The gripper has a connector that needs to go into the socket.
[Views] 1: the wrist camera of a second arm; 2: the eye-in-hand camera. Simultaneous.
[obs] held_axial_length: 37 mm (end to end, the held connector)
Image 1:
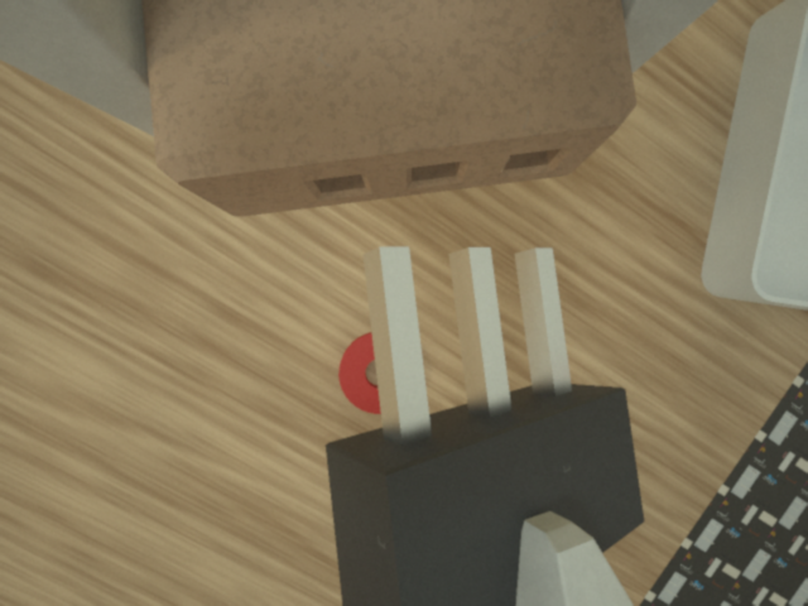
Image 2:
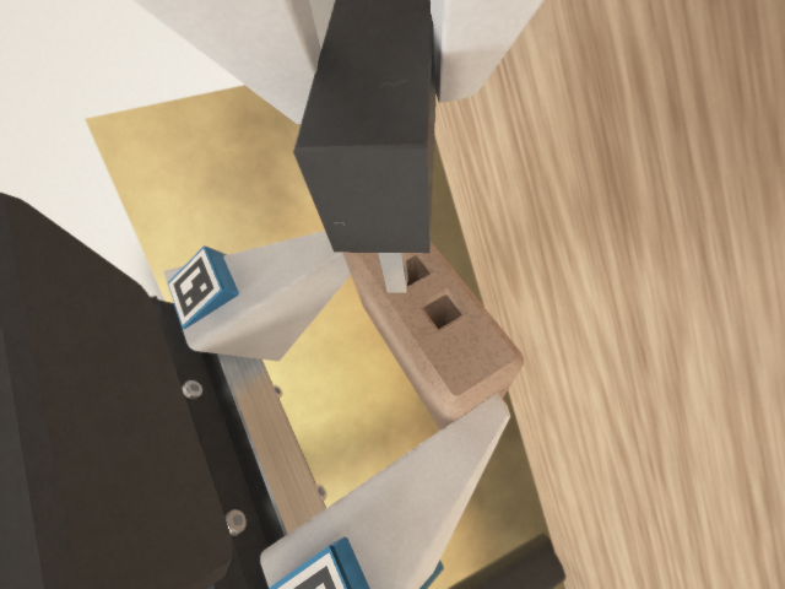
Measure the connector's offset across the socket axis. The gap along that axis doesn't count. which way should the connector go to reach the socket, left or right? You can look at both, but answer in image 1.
left
